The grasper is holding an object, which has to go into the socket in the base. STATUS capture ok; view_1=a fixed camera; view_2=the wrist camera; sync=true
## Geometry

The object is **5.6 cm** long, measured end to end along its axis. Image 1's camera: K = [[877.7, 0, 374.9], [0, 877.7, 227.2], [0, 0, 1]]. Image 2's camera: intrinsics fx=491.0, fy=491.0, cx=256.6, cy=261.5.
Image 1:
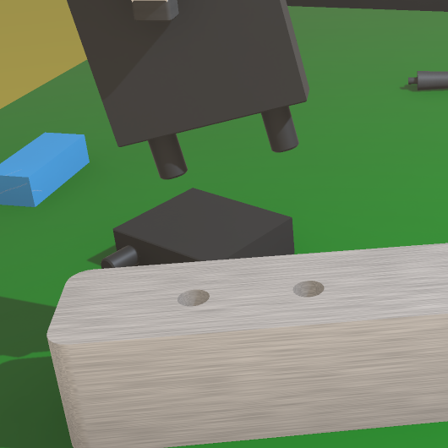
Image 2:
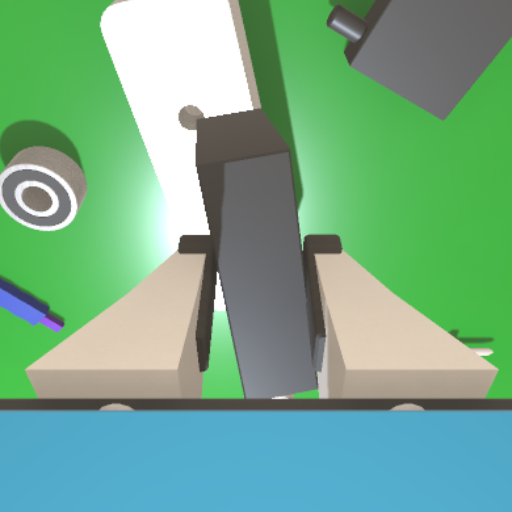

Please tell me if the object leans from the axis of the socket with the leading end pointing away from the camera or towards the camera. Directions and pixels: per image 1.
towards

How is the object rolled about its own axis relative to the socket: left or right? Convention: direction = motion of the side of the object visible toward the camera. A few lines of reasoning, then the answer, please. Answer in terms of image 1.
Across its leading end, its midline runs from [161, 178] to [299, 145]
Matched to the socket, that would run from [160, 180] to [299, 143]
So it's rolled about 4° left
Answer: left

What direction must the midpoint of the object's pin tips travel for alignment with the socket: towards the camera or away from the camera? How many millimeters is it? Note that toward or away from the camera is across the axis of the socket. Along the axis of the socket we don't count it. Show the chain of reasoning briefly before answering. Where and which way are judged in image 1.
Image 1: leading end at [230, 161], socket at [251, 293]
Image 2: leading end at [241, 197], socket at [204, 161]
Let g be the gap along the axis, d the offset away from image 1's camera, and s the offset to the right in image 1
s ≈ -2.2 mm
In image 1 it looks 36.9 mm out along the axis: 0.85 g + 0.52 d = 36.9
In image 2 it looks 12.3 mm across the axis (right is positive): 0.88 d + 0.48 s = 12.3
Solving: g = 34.1 mm, d = 15.2 mm
Answer: towards, 15.2 mm

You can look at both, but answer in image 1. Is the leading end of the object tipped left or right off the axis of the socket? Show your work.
Leading end at [230, 161]
30 mm back along its center line: [197, 56]
If it were straight, that would be at [219, 56]
The difference has a component of 21.6 px left
At about 3.83 px/mm, that's 21.6 / 3.83 = 5.6 mm
Its tail end leans asin(5.6 / 30) = 11° that way, so its leading end points right
Answer: right

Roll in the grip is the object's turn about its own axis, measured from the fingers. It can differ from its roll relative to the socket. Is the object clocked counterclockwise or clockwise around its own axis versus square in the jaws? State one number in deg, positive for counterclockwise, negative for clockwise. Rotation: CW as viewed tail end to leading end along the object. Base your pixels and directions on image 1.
9
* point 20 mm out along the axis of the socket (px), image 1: [245, 230]
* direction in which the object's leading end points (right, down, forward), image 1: [0.23, 0.91, 0.33]
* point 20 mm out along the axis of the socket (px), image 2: [199, 190]
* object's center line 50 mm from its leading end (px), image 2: [261, 277]
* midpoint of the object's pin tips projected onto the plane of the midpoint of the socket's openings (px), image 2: [244, 144]
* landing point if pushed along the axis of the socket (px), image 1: [241, 267]

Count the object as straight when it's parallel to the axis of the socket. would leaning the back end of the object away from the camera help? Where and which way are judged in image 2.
yes

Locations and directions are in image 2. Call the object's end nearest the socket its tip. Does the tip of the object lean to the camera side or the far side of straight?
It leans to the far side, by 14°.
